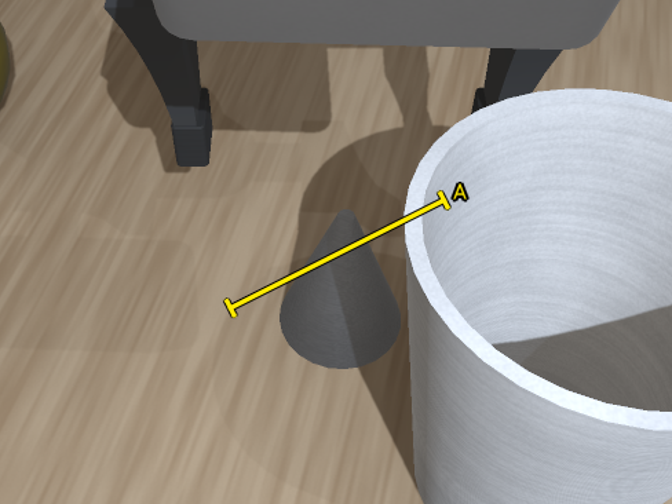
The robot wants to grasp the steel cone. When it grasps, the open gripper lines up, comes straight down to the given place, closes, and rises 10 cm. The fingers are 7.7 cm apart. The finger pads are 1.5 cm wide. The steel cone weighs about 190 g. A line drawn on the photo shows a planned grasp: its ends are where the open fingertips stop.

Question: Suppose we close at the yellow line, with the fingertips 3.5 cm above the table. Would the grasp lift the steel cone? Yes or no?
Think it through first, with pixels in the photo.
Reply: Open fingertips: (230, 308) and (443, 200)
Way in: clear.
The fingers overlap it by 1.6 cm from their tips.
Width at the pads: 1.5 cm
Once gripped, the pads press on it about 20° from head-on.
Weight: about 190 g
Center of mass: (341, 290), 0.0 cm horizontally from the middle of where it's gripped
The pads can hold that.
Answer: Yes
